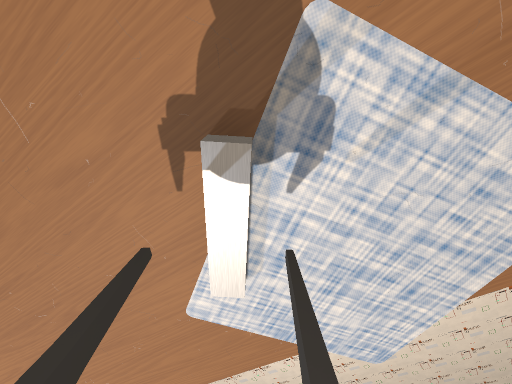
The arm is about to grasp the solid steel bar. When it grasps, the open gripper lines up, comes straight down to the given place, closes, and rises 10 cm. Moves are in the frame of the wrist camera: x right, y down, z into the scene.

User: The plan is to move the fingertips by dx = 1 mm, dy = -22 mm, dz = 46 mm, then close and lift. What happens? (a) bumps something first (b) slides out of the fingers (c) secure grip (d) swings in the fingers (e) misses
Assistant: c

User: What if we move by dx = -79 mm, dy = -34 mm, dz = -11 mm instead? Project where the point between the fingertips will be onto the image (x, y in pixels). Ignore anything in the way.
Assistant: (78, 200)

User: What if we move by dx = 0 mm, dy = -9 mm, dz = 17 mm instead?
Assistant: (222, 233)

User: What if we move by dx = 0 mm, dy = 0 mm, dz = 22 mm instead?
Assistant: (223, 243)

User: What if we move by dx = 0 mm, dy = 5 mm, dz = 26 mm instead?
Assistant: (224, 248)

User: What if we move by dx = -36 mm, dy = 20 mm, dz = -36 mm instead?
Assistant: (126, 318)

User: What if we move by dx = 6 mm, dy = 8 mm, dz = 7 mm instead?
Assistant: (228, 261)
